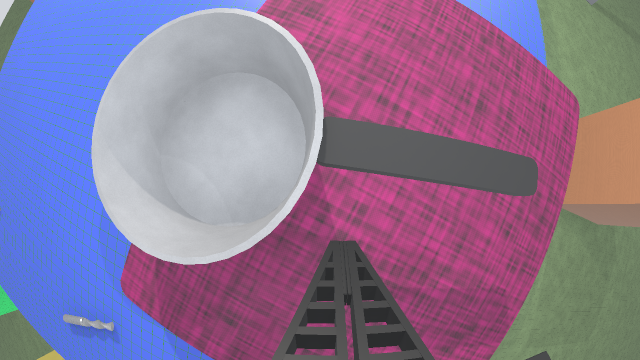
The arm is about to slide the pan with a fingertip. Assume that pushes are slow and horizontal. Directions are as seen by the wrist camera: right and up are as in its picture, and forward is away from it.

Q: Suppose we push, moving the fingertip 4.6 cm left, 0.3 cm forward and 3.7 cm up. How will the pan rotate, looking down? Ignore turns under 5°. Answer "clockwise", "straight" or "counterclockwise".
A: straight

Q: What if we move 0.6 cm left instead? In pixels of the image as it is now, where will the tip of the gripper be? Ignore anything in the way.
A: (328, 246)

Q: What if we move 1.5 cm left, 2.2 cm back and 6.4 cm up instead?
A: (308, 96)

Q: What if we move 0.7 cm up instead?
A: (342, 233)

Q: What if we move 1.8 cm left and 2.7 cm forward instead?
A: (307, 235)

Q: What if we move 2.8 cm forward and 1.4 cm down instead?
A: (338, 257)
